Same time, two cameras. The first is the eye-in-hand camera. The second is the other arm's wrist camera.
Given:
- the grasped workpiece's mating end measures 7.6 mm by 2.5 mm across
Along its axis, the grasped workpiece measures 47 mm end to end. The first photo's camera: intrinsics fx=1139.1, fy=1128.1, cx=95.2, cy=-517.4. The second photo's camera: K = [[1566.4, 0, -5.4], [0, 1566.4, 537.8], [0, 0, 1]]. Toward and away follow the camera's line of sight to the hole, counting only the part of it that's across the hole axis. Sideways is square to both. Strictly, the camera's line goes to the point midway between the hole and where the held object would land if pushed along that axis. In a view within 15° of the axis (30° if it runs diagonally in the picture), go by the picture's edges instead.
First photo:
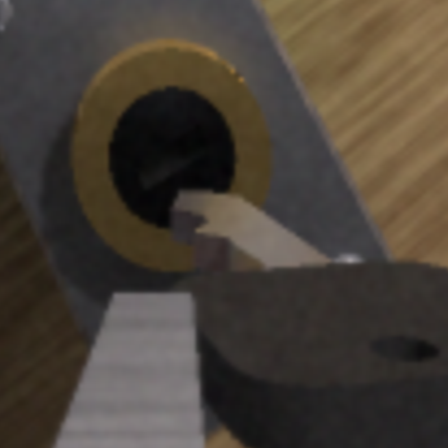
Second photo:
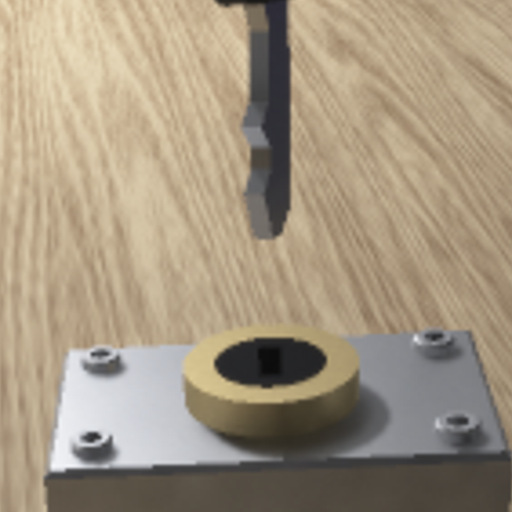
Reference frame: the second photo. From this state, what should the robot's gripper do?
Swing the grasped workpiece's tail end 11° toward the viewer, pivoting on its tip. Turn it 28° anticlockwise, as seen from its tail end. Then push it straight in.
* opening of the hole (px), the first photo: (172, 156)
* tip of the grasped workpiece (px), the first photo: (191, 207)
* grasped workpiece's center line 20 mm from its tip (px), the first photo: (266, 269)
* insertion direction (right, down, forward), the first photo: [-0.04, 0.28, 0.96]
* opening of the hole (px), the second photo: (270, 361)
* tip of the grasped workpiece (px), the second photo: (267, 237)
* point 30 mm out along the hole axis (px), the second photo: (265, 122)
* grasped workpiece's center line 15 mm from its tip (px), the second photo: (265, 105)
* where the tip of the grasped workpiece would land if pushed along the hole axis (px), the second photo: (269, 361)
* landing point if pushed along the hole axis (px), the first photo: (172, 155)
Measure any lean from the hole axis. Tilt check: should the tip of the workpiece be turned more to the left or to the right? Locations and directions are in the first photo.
right
